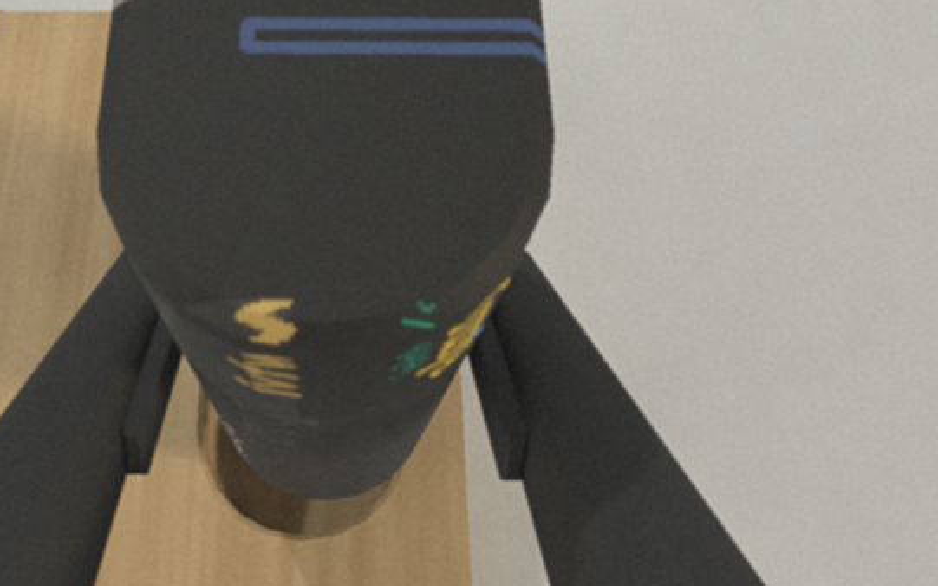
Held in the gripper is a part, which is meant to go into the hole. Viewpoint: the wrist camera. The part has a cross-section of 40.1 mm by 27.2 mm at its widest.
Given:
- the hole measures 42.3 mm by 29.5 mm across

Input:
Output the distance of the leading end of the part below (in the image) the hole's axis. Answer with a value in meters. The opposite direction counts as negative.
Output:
-0.0022
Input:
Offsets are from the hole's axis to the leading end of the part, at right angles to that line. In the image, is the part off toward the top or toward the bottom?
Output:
Top
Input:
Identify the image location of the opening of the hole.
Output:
(303, 384)
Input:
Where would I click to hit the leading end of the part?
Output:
(326, 351)
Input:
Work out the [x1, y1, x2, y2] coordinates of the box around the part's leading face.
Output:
[234, 228, 417, 489]
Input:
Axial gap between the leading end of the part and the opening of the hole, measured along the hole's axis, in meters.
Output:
Can't tell exactly from nearly end-on: roughly 0.0040 to 0.0180 m. A side view would settle it.
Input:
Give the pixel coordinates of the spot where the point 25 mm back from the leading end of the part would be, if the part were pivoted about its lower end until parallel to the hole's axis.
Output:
(326, 292)
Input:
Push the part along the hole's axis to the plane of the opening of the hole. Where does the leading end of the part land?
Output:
(325, 369)
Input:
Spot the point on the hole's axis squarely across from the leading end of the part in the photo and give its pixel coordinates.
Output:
(302, 367)
